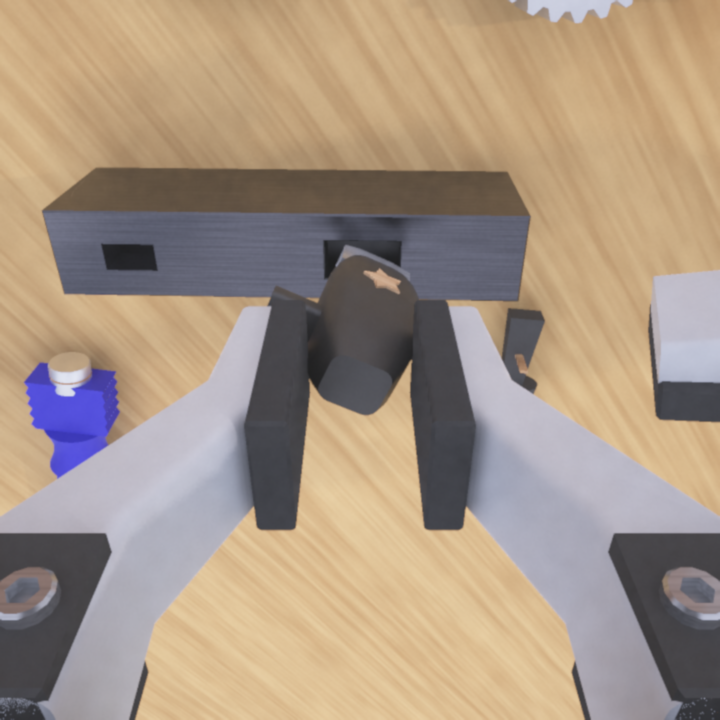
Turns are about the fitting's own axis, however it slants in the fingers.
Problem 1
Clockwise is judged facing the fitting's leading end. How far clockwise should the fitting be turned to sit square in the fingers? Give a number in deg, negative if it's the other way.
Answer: 24

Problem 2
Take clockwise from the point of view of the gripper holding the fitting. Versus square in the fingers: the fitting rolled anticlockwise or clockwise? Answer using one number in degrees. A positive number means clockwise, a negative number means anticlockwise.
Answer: 24

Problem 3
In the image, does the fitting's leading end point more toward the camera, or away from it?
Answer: away

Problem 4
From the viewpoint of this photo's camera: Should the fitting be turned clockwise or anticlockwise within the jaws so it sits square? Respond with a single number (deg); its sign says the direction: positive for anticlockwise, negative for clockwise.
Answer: 24
